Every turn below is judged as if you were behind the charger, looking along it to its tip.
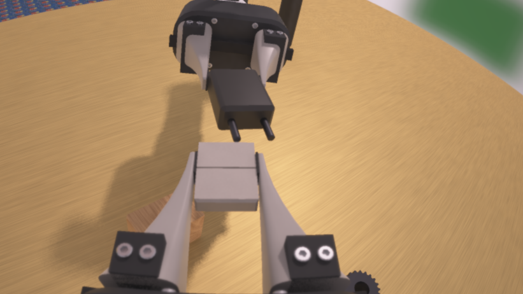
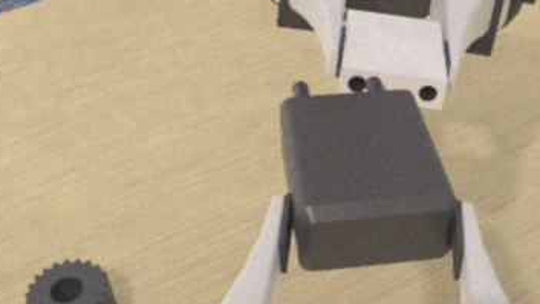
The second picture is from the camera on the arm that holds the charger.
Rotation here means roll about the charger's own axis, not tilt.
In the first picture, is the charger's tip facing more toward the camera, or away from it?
Toward
